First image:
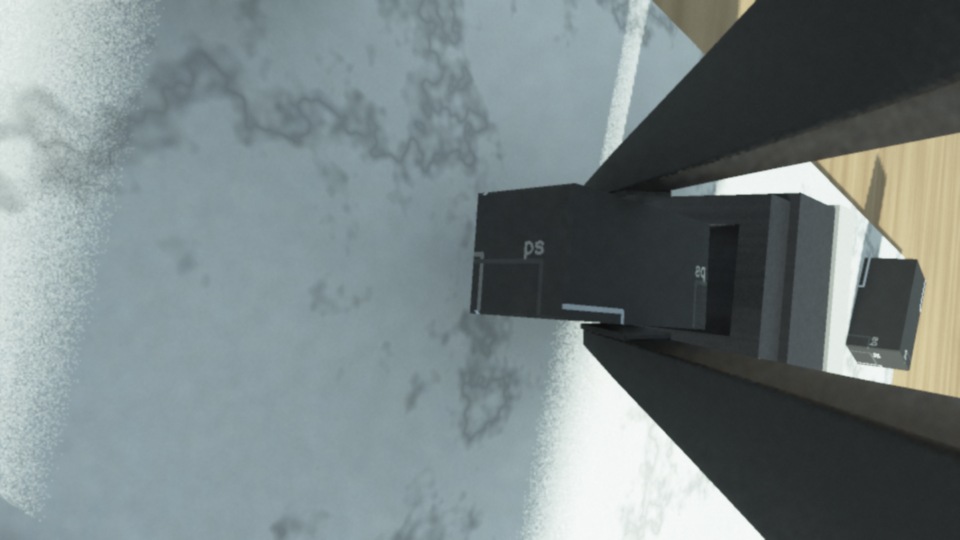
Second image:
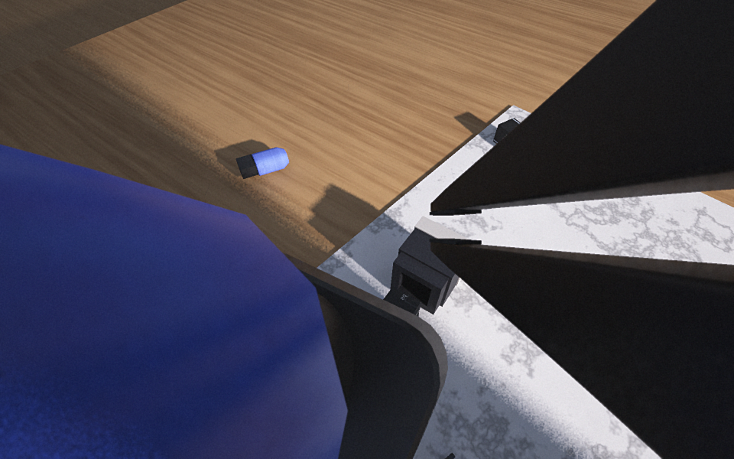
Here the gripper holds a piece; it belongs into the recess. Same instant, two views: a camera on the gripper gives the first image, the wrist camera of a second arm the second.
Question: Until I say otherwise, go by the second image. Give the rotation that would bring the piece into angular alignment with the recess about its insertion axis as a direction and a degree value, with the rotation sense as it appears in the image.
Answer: clockwise 3 deg

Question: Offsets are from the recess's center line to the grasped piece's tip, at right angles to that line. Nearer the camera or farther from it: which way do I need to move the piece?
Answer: Farther from it.

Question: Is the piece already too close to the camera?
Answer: Yes
